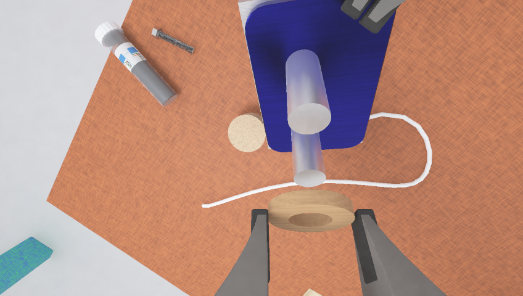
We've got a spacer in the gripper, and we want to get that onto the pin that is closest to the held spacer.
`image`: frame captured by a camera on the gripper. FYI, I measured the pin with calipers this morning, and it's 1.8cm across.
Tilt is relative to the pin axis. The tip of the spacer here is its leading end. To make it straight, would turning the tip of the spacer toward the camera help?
No
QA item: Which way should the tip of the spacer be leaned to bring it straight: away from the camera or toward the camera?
The tip should be leaned 5° away from the camera.
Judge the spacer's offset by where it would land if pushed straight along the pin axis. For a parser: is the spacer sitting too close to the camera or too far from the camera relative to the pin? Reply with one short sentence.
It is too close to the camera.
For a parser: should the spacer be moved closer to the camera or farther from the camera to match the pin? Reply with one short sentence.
It should be moved farther from the camera.
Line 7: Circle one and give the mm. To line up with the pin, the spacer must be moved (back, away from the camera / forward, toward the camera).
Back, away from the camera, 2.7 mm
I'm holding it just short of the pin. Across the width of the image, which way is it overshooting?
To the left.
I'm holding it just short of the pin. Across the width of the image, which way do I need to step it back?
To the right.
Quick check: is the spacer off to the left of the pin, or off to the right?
It's off to the left.
